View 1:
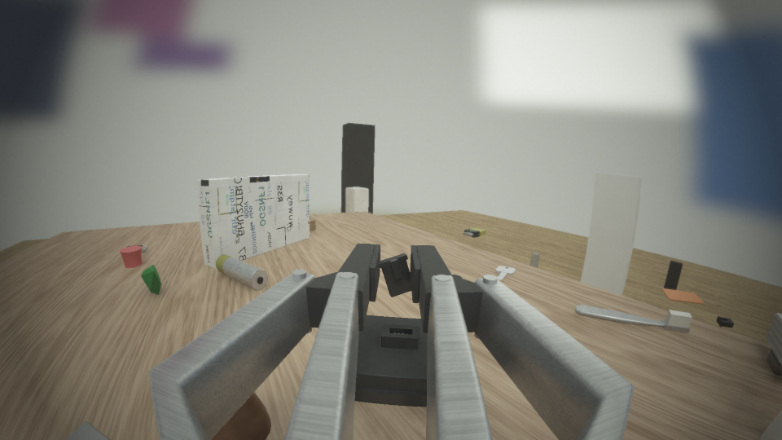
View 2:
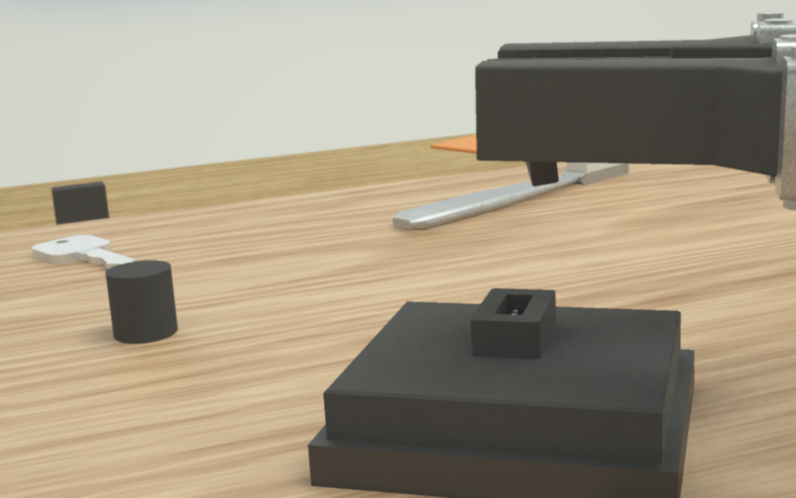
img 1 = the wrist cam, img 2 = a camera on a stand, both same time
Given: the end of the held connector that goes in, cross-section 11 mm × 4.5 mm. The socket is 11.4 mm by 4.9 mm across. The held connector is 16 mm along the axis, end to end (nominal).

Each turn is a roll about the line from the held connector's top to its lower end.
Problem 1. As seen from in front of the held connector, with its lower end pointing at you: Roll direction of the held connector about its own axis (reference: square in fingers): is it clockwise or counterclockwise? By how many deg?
12 deg clockwise
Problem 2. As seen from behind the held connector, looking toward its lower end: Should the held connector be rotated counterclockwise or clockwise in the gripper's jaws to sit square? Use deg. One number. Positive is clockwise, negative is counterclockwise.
12
